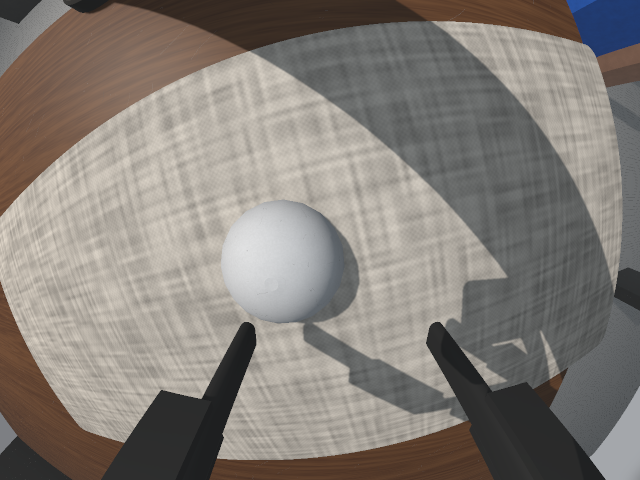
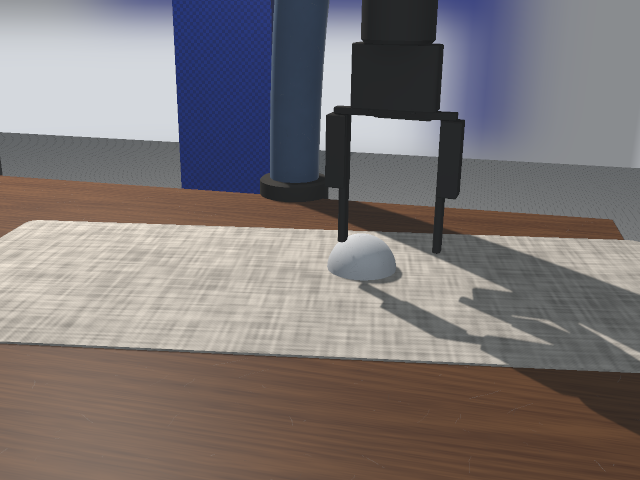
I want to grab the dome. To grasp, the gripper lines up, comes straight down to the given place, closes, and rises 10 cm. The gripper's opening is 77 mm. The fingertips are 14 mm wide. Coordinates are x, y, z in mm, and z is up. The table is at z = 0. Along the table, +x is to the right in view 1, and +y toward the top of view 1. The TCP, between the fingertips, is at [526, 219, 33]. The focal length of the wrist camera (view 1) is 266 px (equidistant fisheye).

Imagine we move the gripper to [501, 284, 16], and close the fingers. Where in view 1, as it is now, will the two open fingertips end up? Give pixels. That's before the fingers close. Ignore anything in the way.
[205, 184] and [376, 183]

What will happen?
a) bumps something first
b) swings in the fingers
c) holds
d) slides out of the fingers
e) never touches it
e

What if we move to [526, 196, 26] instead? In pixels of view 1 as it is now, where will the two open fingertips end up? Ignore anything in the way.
[264, 365] and [414, 364]

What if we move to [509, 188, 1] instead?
[246, 348] and [373, 351]
